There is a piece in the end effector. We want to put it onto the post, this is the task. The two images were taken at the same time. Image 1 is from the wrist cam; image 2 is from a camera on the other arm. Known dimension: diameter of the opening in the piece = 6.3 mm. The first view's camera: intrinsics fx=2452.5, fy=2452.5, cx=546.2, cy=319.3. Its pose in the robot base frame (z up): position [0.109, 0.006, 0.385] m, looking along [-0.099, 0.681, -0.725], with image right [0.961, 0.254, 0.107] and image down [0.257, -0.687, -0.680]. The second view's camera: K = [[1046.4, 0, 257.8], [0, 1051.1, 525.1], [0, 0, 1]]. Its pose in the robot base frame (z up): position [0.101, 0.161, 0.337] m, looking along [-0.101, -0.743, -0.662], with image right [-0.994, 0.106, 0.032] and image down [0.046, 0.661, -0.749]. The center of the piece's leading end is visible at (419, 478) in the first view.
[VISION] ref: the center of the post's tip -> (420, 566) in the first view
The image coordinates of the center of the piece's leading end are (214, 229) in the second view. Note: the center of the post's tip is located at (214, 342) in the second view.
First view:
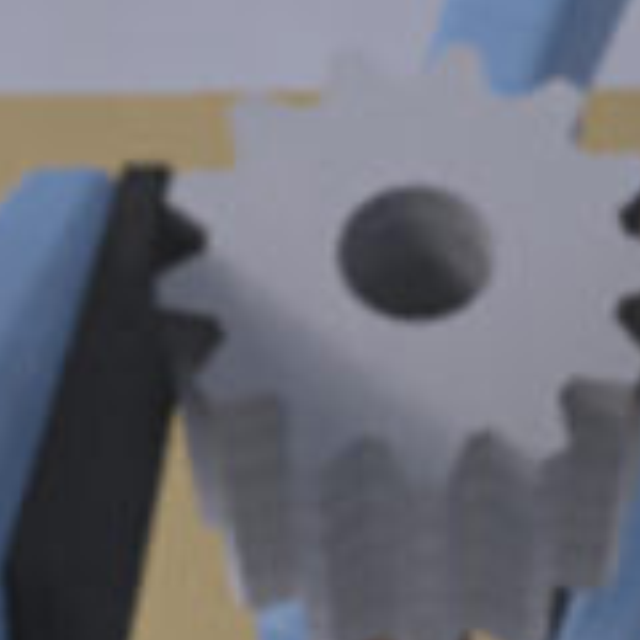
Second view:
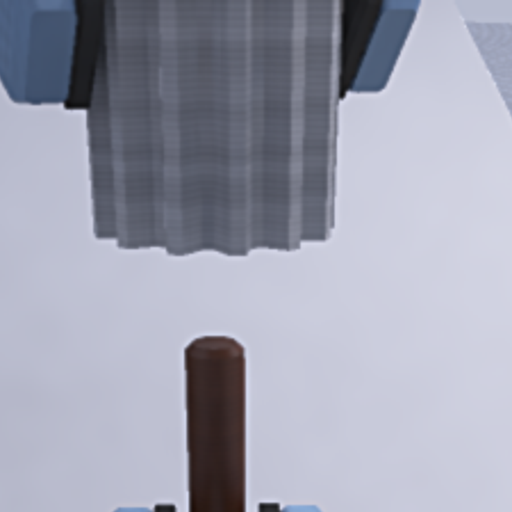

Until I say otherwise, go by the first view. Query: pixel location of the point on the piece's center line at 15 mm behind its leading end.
(417, 320)

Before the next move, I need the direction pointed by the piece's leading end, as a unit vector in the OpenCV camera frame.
[-0.04, 0.49, 0.87]

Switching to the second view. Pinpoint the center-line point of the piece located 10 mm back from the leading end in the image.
(212, 102)

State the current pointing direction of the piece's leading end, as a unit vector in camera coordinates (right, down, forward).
[-0.01, 0.89, 0.46]

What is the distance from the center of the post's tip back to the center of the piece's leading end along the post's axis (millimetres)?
9.9 mm

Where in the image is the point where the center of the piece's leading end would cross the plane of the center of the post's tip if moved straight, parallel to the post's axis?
(215, 342)

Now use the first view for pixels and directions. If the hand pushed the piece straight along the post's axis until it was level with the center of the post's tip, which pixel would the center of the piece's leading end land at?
(420, 563)

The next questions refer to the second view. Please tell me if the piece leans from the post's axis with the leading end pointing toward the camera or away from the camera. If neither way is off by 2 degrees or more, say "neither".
neither

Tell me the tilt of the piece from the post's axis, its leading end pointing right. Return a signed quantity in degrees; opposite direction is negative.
0

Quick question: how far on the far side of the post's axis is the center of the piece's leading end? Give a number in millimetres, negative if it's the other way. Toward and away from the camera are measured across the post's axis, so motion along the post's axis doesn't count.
-0.1

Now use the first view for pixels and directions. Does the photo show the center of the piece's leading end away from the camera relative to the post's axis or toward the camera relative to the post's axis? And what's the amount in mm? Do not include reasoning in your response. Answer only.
away, 0.2 mm
